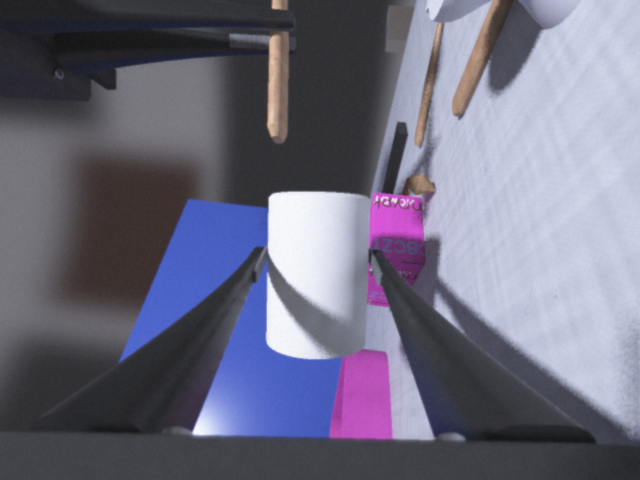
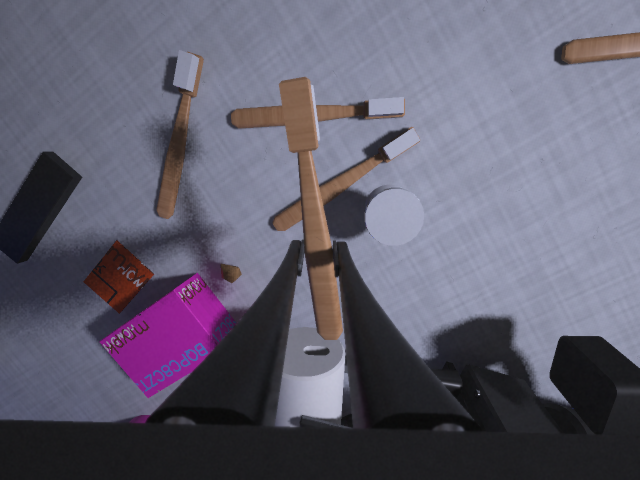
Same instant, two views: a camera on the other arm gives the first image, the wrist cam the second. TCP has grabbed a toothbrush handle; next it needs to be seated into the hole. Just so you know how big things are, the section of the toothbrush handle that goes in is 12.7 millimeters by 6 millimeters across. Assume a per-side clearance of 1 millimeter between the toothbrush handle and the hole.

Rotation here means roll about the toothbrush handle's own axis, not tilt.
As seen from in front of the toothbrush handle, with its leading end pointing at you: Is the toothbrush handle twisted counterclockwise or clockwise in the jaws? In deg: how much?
Counterclockwise, 11.8 degrees
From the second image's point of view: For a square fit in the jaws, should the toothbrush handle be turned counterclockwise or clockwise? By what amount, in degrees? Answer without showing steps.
Counterclockwise, 11.8 degrees
